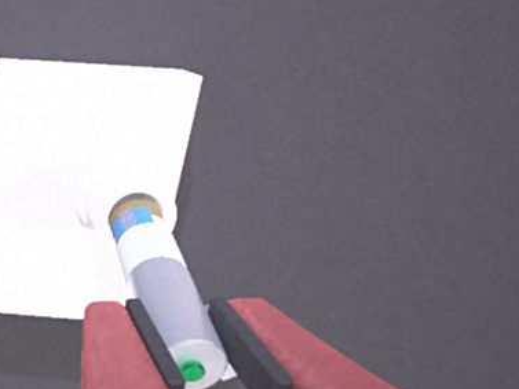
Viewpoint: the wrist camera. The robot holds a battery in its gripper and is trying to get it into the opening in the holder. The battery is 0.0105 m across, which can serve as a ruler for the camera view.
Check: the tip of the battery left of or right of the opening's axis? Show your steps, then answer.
Tip at (135, 221), opening at (135, 218)
Gap along the axis ≈ 8.8 mm
Pushed straight in, it lands at (126, 208)
Its miss has a component of 10.9 px left
Scale that way ≈ 4.64 px/mm
Offset = 10.9 / 4.64 = 2.3 mm
Answer: left
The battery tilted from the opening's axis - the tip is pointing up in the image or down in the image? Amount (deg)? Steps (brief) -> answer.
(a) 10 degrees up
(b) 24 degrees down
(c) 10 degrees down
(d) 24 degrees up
Tip at (135, 221)
30 mm back along its center line: (168, 310)
If it were straight, that would be at (178, 282)
The difference has a component of 30.2 px down in the image
At about 5.59 px/mm, that's 30.2 / 5.59 = 5.4 mm
Its back end leans asin(5.4 / 30) = 10° that way, so its tip points up in the image
Answer: a
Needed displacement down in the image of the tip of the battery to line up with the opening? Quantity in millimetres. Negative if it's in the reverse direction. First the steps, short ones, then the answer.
Tip at (135, 221), opening at (135, 218)
Gap along the axis ≈ 8.8 mm
Pushed straight in, it lands at (126, 208)
Its miss has a component of 9.8 px up in the image
Scale that way ≈ 4.37 px/mm
Offset = 9.8 / 4.37 = 2.2 mm
Answer: +2.2
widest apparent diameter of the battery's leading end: 52 px
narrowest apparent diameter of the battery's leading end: 41 px
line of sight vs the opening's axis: 23 degrees
